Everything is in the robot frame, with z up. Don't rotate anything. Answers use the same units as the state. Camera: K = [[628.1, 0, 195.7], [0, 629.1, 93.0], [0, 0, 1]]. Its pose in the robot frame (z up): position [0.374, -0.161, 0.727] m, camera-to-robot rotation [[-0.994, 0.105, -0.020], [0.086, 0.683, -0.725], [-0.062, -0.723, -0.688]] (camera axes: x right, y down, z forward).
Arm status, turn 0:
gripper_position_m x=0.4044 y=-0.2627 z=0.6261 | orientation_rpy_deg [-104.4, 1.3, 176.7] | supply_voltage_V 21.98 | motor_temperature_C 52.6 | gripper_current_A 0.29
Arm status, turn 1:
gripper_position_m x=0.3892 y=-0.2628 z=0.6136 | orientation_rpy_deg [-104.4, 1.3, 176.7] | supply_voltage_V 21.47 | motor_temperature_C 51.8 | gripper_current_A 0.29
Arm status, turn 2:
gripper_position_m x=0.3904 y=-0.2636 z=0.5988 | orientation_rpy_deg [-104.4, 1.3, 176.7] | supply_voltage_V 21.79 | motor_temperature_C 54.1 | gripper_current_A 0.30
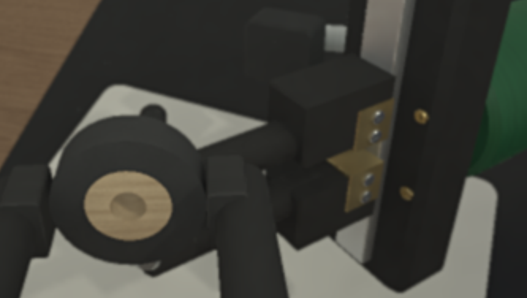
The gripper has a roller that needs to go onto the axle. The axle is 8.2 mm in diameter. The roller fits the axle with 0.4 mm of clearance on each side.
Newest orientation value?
[-104.4, 1.3, 176.7]
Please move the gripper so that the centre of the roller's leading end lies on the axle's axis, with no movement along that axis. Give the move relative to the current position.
x=0.0002 y=0.0075 z=-0.0321
